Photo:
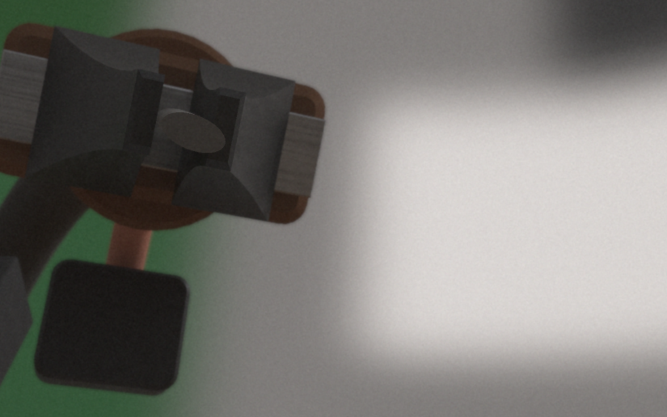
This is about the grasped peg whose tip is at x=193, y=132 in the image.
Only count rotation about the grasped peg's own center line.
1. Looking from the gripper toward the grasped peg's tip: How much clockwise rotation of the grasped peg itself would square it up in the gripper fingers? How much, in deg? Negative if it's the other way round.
10

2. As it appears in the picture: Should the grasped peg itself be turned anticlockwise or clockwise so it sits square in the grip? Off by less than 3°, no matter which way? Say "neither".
Anticlockwise

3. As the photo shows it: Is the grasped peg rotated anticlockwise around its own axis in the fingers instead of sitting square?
No
